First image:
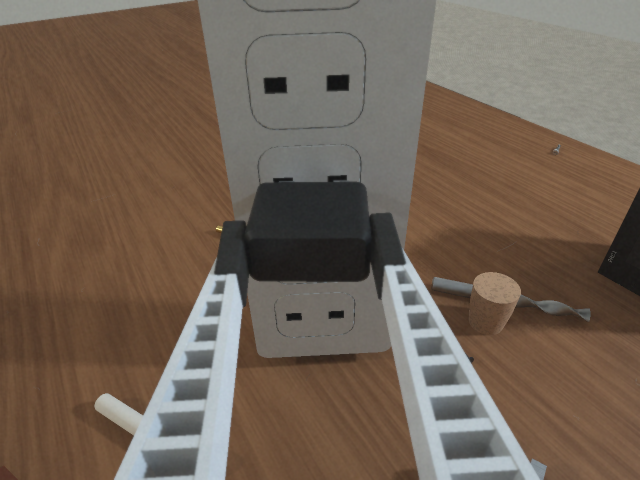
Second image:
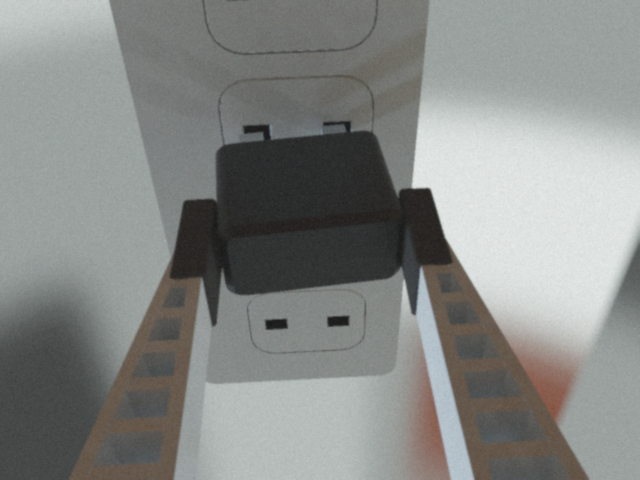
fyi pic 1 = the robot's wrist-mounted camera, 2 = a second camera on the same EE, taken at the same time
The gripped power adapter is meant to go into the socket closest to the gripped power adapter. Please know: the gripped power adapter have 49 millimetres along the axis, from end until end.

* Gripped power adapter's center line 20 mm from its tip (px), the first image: x=311, y=211
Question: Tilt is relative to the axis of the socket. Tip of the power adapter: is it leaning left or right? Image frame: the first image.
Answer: Right.
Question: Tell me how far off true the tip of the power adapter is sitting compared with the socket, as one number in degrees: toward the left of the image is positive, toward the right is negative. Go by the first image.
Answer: -5°
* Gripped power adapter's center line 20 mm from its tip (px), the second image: x=300, y=179
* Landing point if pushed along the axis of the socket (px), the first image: x=314, y=182
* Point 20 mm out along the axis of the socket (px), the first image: x=312, y=210
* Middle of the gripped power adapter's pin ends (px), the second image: x=292, y=134
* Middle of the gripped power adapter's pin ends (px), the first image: x=314, y=184
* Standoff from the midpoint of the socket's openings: 1.3 mm
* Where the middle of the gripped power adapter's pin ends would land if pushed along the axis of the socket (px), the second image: x=292, y=131
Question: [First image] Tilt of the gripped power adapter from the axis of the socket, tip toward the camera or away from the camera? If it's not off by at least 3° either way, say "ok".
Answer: ok
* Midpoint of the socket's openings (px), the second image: x=297, y=132
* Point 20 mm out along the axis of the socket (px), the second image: x=299, y=175
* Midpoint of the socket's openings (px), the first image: x=310, y=182
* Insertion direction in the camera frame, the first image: [-0.05, -0.63, 0.78]
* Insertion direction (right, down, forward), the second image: [-0.05, -0.67, 0.74]
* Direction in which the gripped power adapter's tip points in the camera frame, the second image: [-0.13, -0.68, 0.72]
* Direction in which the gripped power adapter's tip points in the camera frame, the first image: [0.04, -0.61, 0.79]
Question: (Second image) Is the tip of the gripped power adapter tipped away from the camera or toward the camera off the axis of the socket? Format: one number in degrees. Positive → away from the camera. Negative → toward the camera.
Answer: -1
